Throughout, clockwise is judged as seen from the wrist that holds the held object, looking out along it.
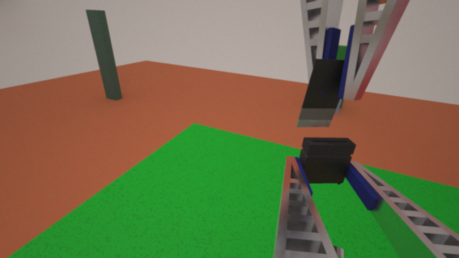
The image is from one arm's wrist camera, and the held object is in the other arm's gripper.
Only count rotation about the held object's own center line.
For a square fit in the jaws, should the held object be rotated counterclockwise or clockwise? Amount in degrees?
Counterclockwise, 33 degrees

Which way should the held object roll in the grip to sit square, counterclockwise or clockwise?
Counterclockwise
